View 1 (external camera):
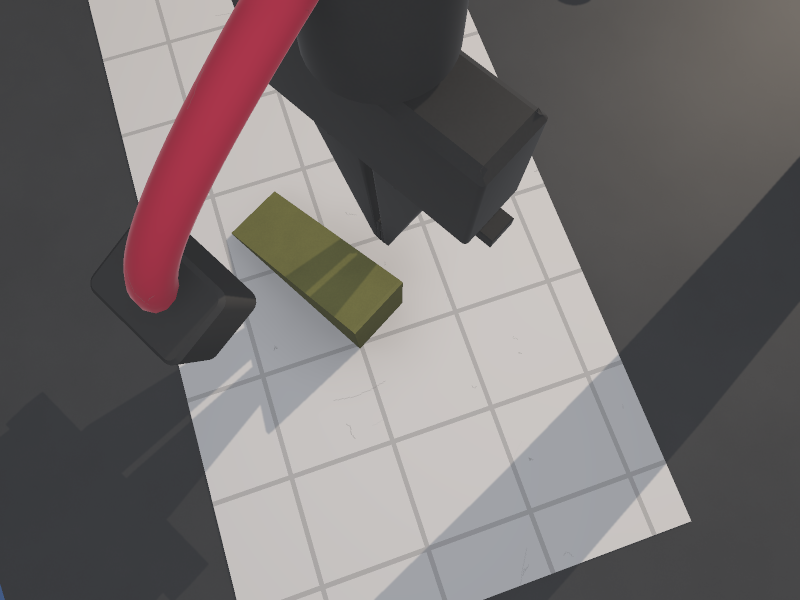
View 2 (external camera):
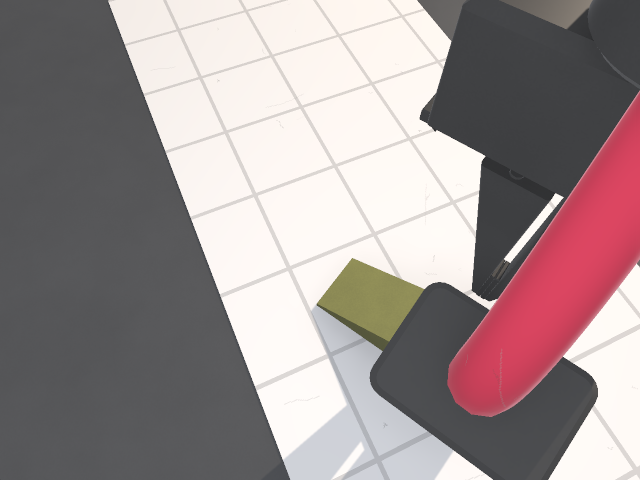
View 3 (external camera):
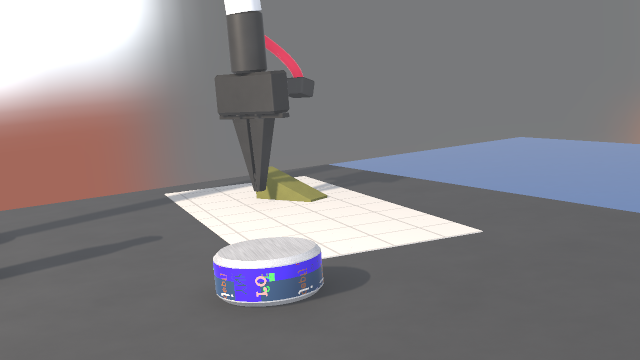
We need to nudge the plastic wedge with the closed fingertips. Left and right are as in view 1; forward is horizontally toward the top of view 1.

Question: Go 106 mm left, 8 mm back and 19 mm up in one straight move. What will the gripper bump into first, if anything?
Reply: The plastic wedge
